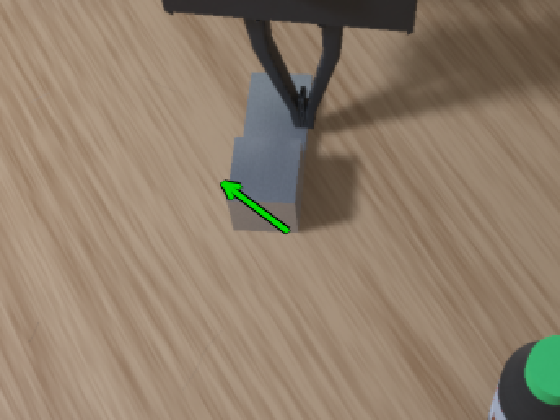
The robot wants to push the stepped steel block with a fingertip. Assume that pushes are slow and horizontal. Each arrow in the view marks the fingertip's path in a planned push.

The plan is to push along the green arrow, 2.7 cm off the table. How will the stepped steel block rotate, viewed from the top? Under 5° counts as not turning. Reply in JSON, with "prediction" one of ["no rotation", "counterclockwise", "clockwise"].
{"prediction": "clockwise"}
